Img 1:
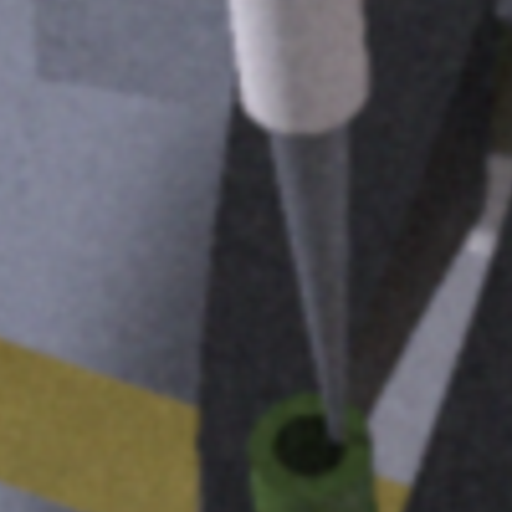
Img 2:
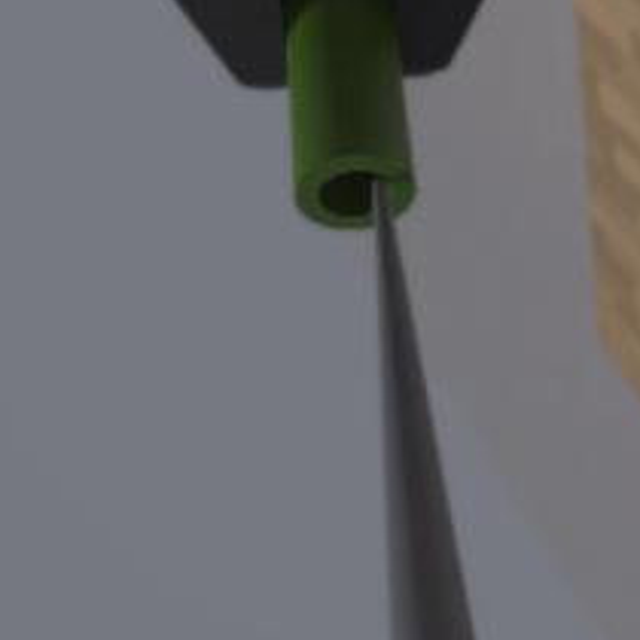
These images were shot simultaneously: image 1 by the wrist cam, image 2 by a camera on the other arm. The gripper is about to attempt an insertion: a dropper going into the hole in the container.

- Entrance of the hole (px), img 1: [310, 445]
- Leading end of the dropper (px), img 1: [339, 436]
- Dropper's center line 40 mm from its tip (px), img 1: [300, 43]
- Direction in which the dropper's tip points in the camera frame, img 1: [0.03, 0.77, 0.64]
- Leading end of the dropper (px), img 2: [379, 183]
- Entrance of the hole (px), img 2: [355, 194]
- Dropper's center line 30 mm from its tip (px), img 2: [427, 599]
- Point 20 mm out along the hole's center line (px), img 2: [378, 445]
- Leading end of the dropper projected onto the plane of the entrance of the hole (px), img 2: [379, 182]
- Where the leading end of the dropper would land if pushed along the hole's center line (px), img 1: [339, 437]

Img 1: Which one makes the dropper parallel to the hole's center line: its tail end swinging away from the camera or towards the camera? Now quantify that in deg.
Away, 1°

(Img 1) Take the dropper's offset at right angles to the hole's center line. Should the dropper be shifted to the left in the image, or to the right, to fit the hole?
It should be shifted to the left.
